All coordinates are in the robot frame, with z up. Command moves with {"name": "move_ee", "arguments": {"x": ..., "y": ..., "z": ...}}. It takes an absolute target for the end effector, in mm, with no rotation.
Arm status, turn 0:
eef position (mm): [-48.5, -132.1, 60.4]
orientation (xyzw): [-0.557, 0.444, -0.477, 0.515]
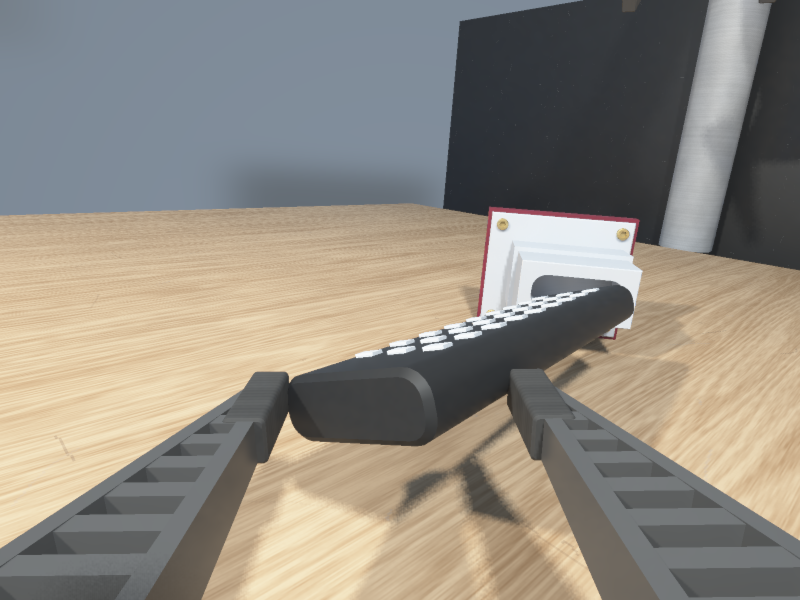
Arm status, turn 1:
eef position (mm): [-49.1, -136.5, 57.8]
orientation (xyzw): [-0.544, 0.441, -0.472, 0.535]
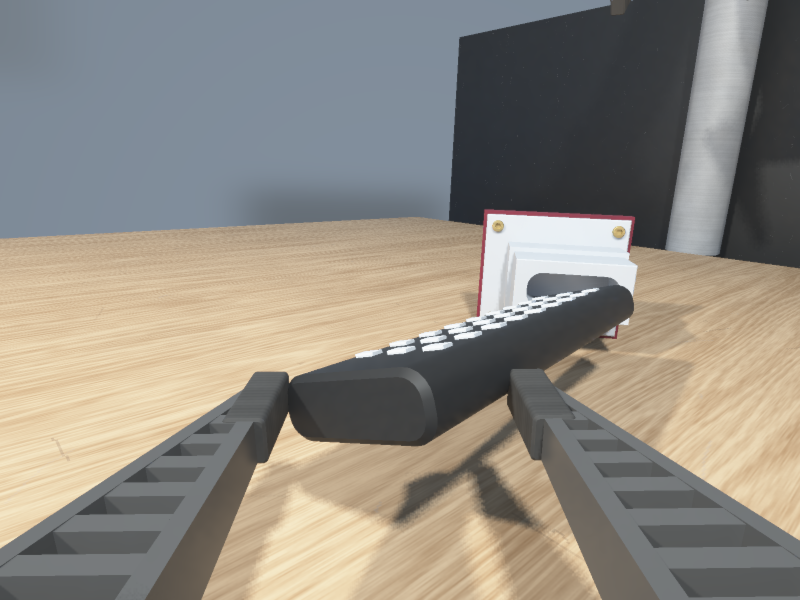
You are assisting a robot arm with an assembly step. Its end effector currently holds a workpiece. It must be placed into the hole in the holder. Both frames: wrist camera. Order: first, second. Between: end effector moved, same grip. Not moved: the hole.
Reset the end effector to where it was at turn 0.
{"name": "move_ee", "arguments": {"x": -48.5, "y": -132.1, "z": 60.4}}
